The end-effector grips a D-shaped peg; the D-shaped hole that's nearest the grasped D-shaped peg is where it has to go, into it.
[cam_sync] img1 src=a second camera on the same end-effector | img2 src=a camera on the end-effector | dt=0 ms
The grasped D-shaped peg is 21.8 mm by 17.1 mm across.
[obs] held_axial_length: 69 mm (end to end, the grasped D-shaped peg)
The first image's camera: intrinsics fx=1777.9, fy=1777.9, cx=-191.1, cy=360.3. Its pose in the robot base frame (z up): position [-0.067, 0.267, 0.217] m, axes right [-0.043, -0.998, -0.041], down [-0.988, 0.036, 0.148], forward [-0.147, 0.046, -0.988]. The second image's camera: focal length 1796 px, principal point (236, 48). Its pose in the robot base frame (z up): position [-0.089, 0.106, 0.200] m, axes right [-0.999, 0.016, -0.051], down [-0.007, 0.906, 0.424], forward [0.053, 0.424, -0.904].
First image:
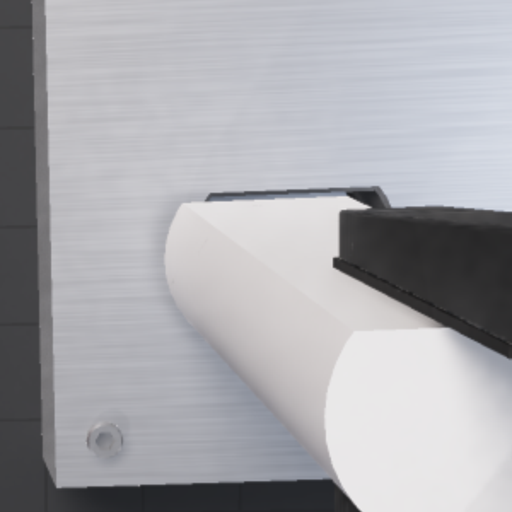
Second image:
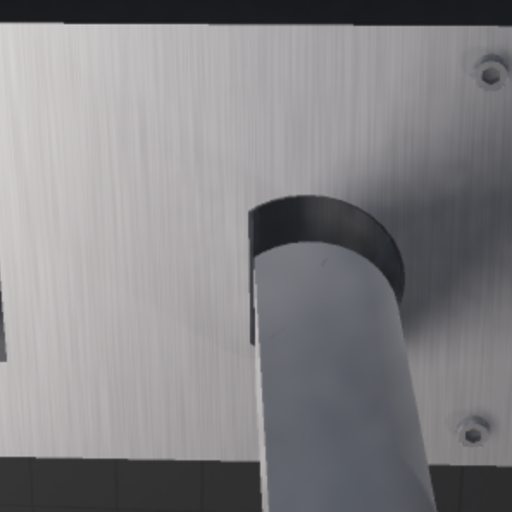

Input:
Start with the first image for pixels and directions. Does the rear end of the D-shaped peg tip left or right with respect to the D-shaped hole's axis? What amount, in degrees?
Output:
right, 1 degree
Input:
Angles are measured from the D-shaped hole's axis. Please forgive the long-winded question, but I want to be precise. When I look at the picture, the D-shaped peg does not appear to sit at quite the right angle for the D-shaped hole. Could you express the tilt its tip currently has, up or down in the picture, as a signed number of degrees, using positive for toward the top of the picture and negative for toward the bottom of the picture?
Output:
+4°
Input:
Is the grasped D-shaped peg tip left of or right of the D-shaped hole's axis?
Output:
left
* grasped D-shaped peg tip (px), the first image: (264, 255)
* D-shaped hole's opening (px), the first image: (294, 252)
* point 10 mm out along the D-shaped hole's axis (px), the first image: (316, 260)
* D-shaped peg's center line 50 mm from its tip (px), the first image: (398, 353)
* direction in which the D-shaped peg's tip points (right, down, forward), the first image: [0.03, -0.22, 0.98]
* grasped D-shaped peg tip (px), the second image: (307, 321)
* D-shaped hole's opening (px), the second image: (307, 279)
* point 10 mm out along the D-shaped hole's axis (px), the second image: (306, 326)
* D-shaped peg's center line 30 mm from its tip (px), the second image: (323, 481)
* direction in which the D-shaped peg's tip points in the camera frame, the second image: [-0.02, -0.41, 0.91]
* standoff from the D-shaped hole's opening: 2.9 mm
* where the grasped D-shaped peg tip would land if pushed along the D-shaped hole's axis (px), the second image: (307, 307)
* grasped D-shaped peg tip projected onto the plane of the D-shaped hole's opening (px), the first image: (258, 253)
